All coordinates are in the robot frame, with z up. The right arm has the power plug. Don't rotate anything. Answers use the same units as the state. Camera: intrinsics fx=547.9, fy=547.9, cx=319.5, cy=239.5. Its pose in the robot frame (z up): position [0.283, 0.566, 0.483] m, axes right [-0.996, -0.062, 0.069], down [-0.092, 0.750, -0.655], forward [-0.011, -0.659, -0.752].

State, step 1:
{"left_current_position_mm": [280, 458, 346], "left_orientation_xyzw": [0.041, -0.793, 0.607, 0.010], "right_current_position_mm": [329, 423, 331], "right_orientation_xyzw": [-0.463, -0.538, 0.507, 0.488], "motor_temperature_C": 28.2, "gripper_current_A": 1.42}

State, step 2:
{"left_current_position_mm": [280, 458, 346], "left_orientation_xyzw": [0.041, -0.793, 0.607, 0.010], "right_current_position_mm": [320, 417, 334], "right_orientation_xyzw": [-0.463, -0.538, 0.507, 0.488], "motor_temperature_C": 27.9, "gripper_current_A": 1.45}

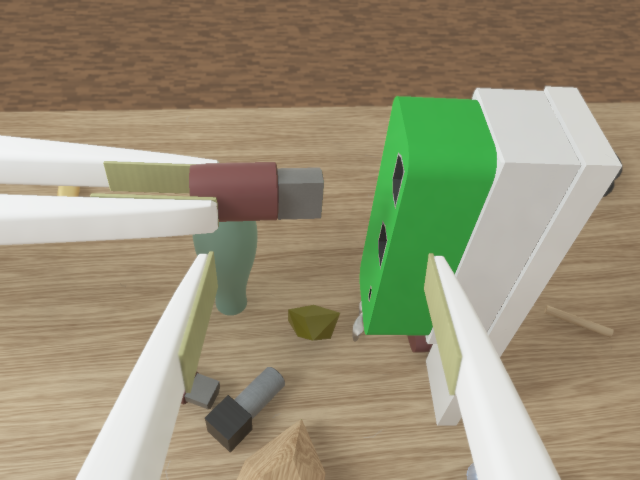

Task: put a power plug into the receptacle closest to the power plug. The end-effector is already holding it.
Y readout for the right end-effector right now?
417
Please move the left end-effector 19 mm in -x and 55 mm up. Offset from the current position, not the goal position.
[-19, 0, 55]
